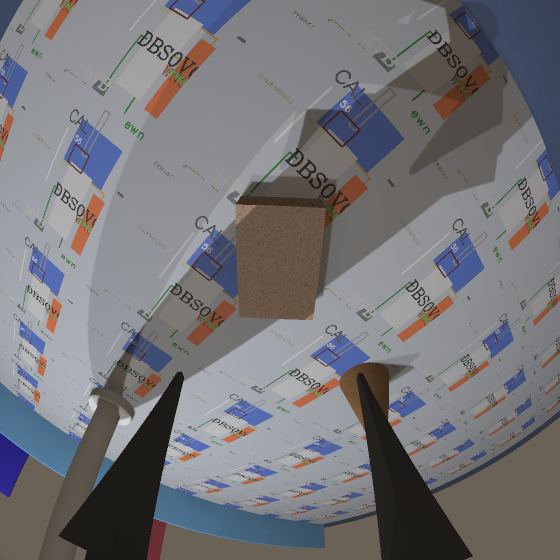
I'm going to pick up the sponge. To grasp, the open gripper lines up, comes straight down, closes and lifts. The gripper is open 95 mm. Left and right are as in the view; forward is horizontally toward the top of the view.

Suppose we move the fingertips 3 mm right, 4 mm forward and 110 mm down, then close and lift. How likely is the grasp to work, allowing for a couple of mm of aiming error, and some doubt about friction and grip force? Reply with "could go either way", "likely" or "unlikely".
unlikely
